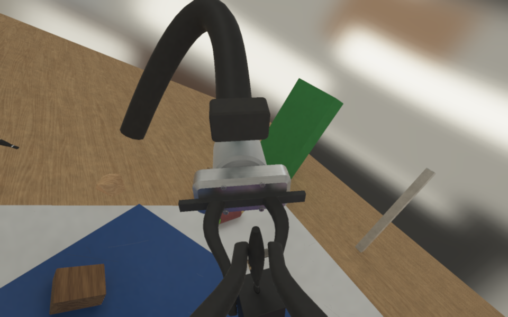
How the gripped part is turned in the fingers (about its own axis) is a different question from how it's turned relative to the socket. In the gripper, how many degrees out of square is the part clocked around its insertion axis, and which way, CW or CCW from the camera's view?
17° CCW
